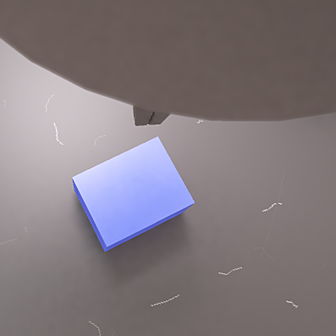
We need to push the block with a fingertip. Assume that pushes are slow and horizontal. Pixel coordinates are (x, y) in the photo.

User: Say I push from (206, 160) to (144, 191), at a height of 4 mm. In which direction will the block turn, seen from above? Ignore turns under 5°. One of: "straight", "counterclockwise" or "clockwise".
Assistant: straight
